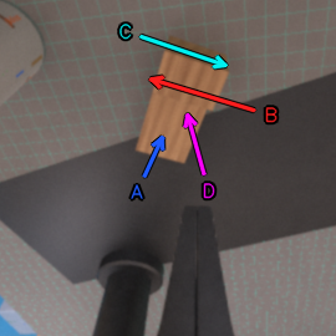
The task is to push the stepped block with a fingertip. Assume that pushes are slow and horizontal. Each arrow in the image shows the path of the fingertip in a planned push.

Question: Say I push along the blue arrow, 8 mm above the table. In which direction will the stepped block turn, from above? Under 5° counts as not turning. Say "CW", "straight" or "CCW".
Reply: straight
